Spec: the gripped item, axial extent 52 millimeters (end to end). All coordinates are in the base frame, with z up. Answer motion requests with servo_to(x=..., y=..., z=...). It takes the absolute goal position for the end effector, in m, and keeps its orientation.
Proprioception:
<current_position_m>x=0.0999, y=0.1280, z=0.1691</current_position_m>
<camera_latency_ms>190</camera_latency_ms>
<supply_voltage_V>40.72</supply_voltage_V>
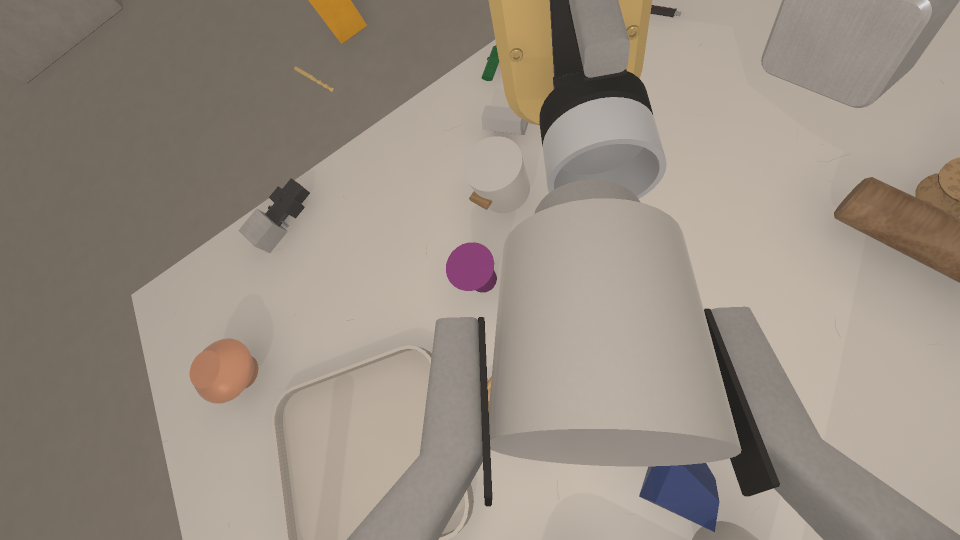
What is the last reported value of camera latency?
190 ms
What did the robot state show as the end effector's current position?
x=0.0999, y=0.1280, z=0.1691
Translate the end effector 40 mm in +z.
servo_to(x=0.0999, y=0.1280, z=0.2091)
